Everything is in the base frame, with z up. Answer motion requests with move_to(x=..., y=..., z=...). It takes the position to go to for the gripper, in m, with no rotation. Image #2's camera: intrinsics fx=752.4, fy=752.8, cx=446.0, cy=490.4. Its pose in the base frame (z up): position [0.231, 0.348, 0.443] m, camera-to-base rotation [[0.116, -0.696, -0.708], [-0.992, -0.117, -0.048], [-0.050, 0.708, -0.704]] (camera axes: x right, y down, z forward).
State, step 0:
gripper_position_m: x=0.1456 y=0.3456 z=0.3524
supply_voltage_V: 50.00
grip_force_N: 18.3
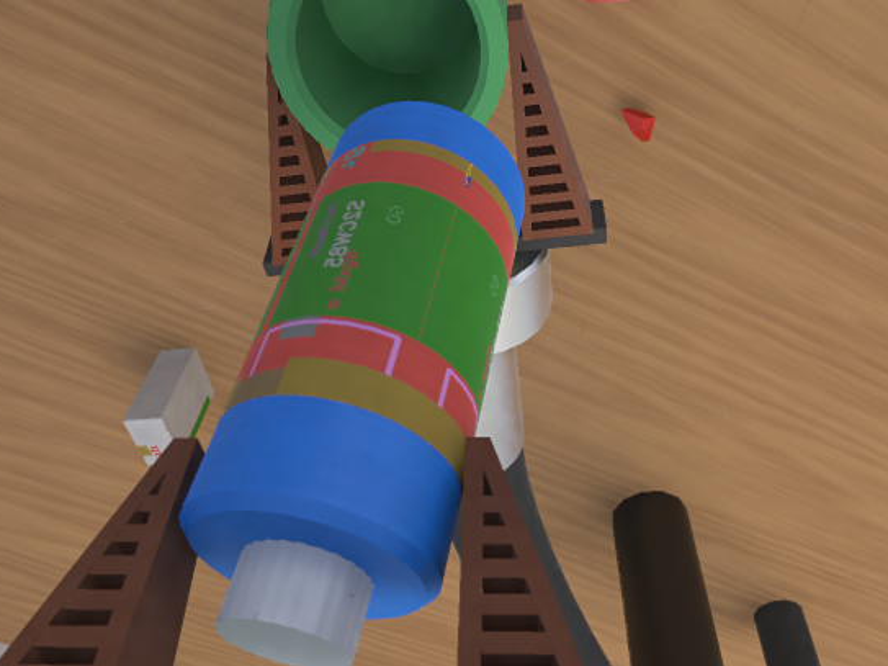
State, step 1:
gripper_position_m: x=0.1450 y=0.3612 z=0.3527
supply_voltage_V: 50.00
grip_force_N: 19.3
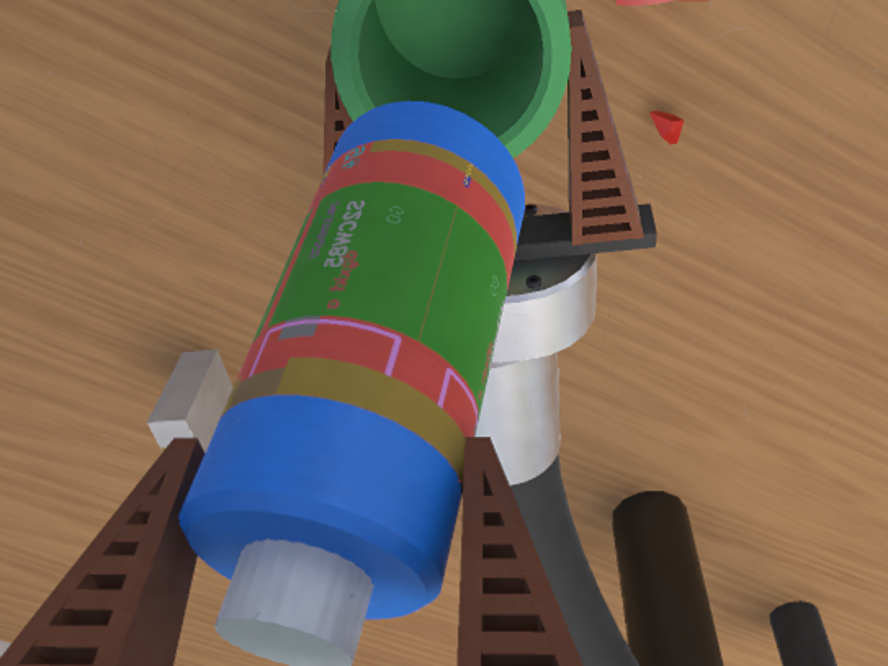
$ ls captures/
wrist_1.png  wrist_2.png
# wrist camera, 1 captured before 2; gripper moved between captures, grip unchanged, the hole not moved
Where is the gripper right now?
x=0.1450 y=0.3612 z=0.3527

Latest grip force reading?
19.3 N

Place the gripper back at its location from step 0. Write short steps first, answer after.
Now at x=0.1450 y=0.3612 z=0.3527
Move by x=0.0006 y=-0.0156 z=-0.0003
x: 0.1450 + 0.0006 = 0.1456
y: 0.3612 - 0.0156 = 0.3456
z: 0.3527 - 0.0003 = 0.3524
So: move_to(x=0.1456, y=0.3456, z=0.3524)

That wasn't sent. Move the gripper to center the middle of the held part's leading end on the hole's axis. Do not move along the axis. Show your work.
Now at x=0.1450 y=0.3612 z=0.3527
Move by x=0.0020 y=-0.0024 z=0.0002
x: 0.1450 + 0.0020 = 0.1470
y: 0.3612 - 0.0024 = 0.3588
z: 0.3527 + 0.0002 = 0.3529
So: move_to(x=0.1470, y=0.3588, z=0.3529)

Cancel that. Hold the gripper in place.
move_to(x=0.1450, y=0.3612, z=0.3527)
